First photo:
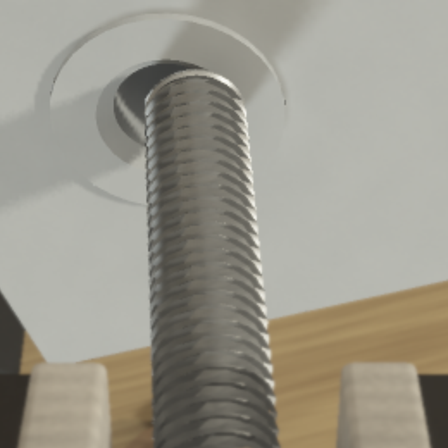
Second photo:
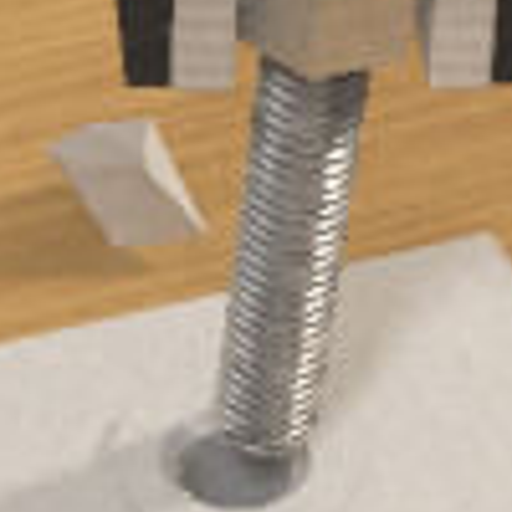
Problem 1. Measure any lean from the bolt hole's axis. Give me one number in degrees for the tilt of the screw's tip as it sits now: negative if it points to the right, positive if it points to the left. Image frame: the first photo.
+3°
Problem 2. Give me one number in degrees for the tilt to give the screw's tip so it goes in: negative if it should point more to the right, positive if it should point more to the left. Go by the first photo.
-3°
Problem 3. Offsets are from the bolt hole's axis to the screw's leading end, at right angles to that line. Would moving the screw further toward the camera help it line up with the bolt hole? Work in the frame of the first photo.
No
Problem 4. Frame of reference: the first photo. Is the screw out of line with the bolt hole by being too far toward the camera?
Yes
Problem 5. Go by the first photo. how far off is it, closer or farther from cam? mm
closer, 3.6 mm
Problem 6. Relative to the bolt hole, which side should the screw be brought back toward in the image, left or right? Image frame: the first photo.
Left
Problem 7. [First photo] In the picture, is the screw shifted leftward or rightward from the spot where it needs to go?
It's shifted rightward.
